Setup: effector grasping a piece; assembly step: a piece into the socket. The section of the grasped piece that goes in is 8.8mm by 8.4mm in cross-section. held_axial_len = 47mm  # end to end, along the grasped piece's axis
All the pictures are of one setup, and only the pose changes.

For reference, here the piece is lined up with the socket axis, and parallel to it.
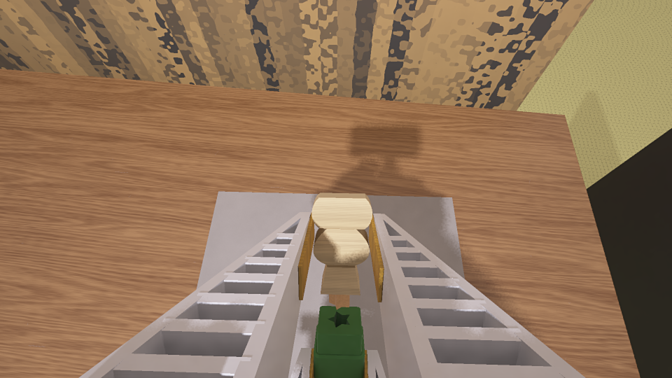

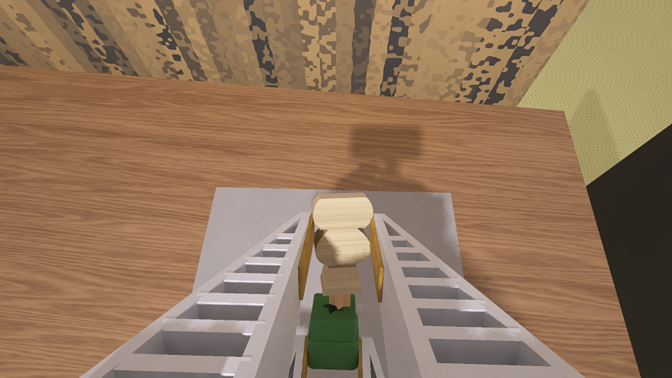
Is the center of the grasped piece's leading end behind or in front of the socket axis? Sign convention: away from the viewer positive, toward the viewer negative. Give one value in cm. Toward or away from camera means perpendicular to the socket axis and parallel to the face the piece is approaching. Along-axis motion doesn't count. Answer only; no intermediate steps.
-0.04
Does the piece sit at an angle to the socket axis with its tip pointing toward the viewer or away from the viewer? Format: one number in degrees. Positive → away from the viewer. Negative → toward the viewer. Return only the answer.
0
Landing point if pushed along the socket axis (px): (340, 306)
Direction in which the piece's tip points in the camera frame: [-0.01, 0.95, 0.32]
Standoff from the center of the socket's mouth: 0.19 cm

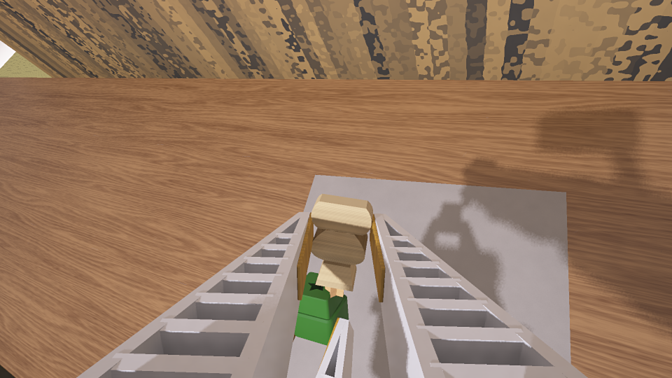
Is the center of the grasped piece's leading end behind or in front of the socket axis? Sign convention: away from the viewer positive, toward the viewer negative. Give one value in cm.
-0.74
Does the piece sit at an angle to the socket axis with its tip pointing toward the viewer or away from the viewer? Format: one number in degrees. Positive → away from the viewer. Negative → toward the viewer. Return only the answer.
13
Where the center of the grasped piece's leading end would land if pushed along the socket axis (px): (335, 293)
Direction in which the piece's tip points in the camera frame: [-0.06, 0.85, 0.53]
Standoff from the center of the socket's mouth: 0.12 cm

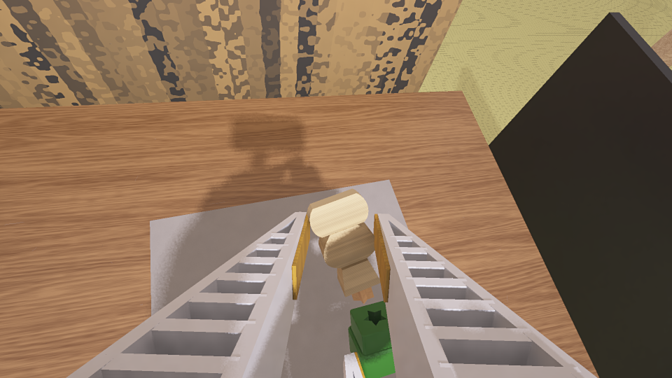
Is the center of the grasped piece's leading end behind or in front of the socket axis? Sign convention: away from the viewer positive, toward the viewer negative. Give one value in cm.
-0.16
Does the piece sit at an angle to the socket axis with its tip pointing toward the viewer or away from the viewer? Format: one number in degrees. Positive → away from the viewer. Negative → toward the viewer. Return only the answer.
4
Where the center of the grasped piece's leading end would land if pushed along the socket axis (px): (365, 319)
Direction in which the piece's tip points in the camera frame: [0.27, 0.88, 0.38]
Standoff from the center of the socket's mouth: 1.21 cm

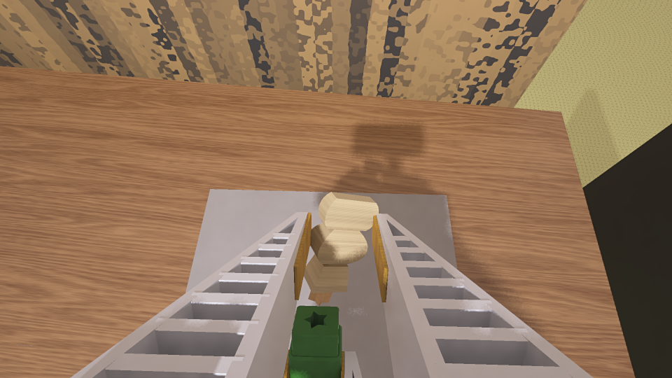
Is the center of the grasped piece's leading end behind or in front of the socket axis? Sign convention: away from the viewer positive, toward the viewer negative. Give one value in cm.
0.48
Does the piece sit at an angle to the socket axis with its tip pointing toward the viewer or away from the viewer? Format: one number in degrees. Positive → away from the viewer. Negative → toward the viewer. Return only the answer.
2
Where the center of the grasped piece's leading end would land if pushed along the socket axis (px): (318, 311)
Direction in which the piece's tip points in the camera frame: [-0.30, 0.90, 0.33]
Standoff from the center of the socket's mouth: 0.64 cm

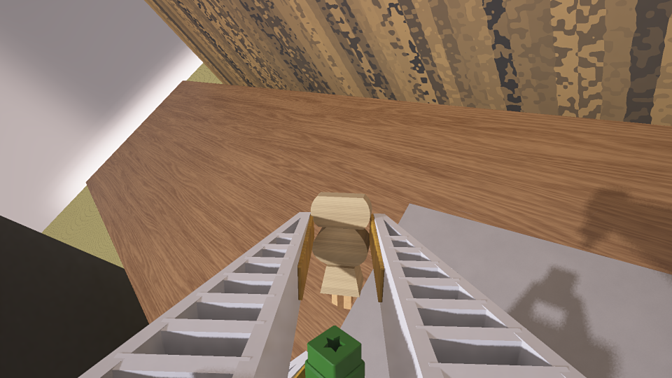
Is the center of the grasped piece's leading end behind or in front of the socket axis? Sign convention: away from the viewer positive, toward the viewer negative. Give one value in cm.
-0.40
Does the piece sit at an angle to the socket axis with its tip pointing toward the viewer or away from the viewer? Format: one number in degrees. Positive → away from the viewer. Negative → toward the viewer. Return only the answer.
0
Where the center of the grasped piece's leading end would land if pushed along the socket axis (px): (343, 350)
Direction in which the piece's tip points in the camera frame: [0.02, 0.96, 0.29]
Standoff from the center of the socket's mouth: 2.27 cm

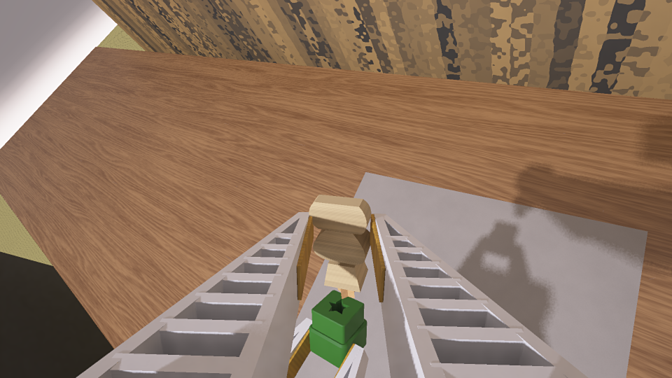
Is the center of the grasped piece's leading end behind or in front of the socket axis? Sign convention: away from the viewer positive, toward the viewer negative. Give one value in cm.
-0.28
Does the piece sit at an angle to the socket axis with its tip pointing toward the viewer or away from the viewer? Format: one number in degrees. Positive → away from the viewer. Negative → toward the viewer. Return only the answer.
9
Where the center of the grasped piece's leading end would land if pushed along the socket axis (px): (348, 310)
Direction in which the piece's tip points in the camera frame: [0.09, 0.86, 0.51]
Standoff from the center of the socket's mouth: 1.02 cm

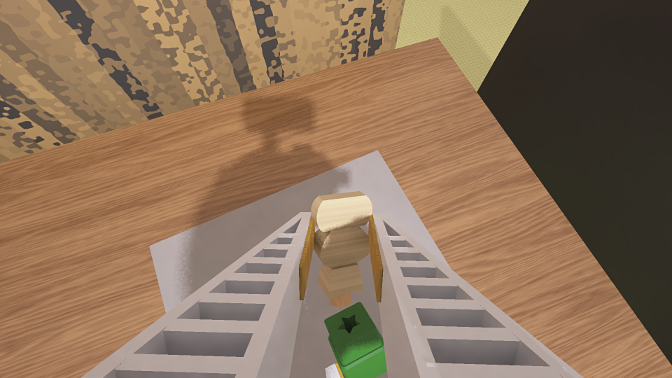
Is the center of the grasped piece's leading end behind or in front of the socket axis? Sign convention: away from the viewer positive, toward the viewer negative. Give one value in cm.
0.39
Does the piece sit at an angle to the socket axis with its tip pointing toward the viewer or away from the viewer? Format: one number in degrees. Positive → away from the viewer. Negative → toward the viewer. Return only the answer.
-2
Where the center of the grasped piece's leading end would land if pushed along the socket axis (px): (345, 317)
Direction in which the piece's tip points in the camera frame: [-0.01, 0.95, 0.32]
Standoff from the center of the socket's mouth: 0.83 cm
